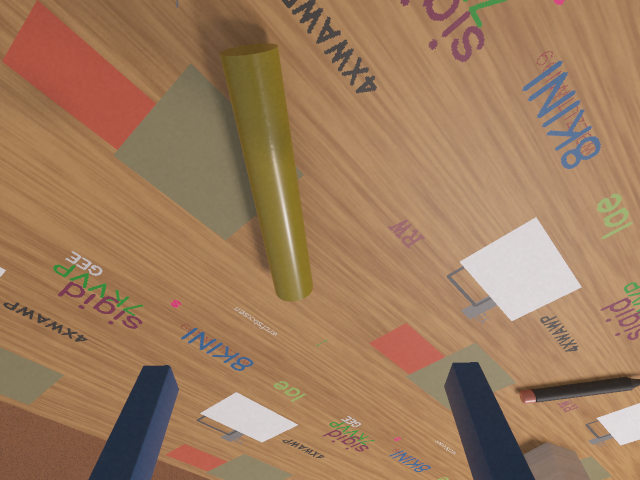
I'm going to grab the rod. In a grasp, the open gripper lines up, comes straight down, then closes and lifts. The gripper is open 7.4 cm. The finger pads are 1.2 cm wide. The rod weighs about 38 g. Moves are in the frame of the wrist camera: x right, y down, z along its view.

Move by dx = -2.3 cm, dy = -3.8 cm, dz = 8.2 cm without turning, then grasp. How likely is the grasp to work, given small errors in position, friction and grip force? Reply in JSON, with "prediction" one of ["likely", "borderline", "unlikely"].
{"prediction": "borderline"}
